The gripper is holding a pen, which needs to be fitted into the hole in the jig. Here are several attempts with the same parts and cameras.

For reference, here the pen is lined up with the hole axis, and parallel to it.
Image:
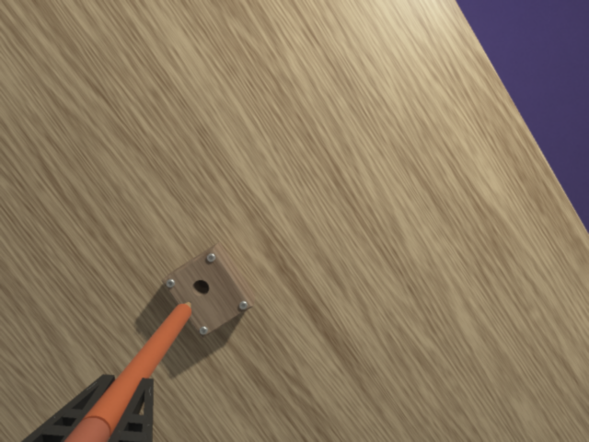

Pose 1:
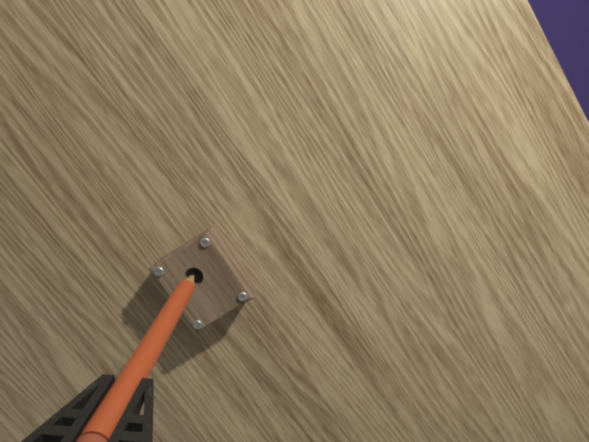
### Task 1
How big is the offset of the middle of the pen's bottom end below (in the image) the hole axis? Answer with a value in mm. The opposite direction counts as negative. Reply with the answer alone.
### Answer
-2.1
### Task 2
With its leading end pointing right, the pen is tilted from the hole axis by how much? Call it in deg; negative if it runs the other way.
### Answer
1.3
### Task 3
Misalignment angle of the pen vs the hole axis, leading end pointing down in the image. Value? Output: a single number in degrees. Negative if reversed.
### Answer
-8.2
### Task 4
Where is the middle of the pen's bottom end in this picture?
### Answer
x=193, y=274
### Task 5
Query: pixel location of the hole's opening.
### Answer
x=193, y=276
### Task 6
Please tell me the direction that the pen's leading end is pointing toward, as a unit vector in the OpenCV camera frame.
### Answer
[-0.03, -0.29, 0.96]
